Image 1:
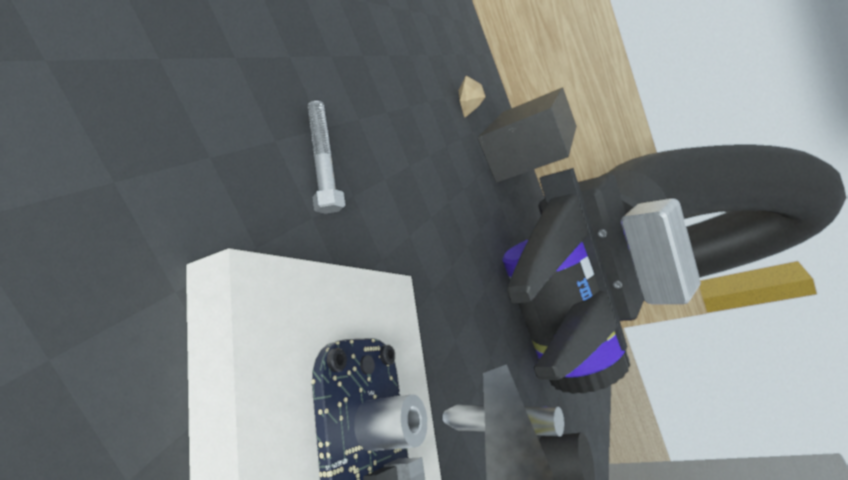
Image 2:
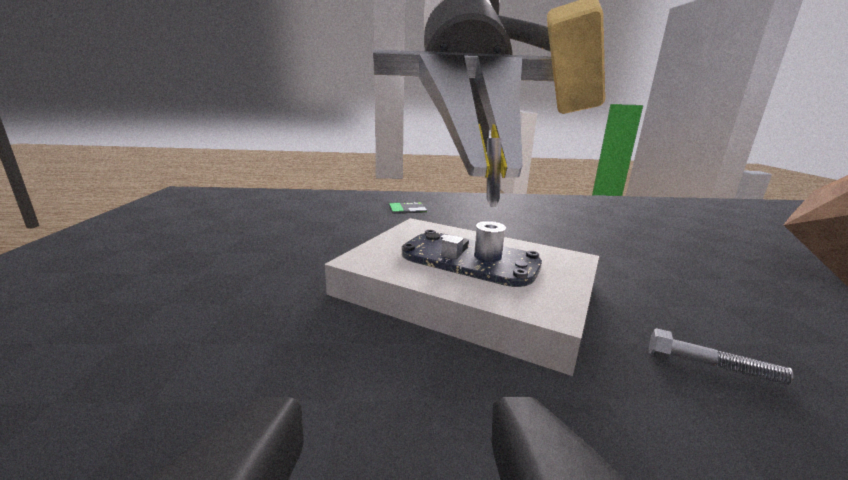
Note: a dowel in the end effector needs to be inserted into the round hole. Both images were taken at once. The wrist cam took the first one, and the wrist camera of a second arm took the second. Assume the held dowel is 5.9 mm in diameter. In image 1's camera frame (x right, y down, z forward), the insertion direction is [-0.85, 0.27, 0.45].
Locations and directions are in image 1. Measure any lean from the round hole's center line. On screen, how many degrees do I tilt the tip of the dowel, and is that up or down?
6.6°, down
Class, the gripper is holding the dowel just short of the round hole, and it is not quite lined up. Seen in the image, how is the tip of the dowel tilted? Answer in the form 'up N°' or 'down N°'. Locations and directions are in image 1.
up 6.6°
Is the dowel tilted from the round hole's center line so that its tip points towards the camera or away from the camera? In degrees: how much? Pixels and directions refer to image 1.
3.3° away
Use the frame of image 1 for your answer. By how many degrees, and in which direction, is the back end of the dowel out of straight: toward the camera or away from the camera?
3.3°, toward the camera
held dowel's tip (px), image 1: (446, 416)
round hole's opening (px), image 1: (414, 420)
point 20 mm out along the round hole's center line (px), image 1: (483, 412)
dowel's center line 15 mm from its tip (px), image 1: (499, 419)
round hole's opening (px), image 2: (491, 226)
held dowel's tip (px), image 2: (493, 206)
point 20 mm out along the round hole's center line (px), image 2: (495, 183)
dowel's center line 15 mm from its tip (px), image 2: (493, 172)
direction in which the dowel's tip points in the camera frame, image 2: [0.03, 0.97, 0.26]
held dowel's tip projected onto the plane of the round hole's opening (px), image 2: (490, 226)
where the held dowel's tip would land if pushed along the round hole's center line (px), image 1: (414, 420)
